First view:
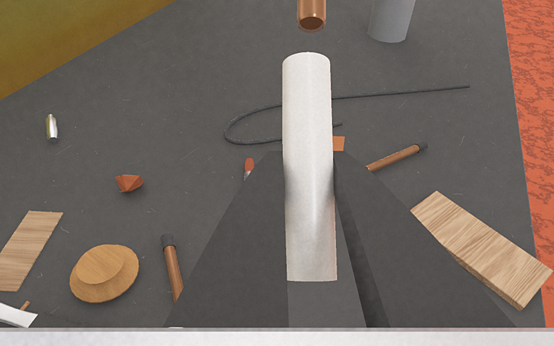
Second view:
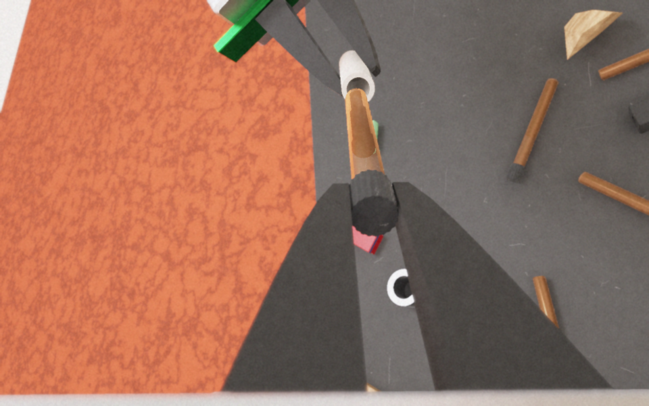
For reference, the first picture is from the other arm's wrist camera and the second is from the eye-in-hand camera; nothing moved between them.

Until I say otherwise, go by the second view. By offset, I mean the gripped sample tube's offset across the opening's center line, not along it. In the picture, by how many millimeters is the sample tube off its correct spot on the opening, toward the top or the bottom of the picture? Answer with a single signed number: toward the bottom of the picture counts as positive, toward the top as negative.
+1 mm
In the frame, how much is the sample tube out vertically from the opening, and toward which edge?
1 mm, toward the bottom edge
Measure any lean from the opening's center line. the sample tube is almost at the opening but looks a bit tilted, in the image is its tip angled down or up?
its tip is angled up.
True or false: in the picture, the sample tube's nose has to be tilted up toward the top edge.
False
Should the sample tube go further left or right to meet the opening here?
right
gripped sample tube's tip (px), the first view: (311, 25)
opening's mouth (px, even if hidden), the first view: (306, 64)
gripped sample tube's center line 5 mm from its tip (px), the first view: (311, 10)
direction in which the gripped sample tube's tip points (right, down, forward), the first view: [-0.04, 0.97, -0.25]
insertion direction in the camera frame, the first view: [0.00, 0.98, -0.21]
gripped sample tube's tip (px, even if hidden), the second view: (356, 98)
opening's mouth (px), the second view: (358, 89)
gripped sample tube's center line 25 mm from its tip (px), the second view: (359, 121)
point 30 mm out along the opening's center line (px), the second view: (362, 108)
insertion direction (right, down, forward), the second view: [0.01, -0.46, 0.89]
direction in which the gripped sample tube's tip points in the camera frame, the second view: [0.02, -0.51, 0.86]
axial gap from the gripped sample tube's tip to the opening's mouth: 12 mm
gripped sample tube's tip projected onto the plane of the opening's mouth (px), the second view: (354, 91)
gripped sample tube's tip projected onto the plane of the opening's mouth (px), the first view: (312, 64)
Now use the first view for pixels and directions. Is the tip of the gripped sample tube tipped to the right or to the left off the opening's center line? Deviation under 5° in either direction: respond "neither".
neither
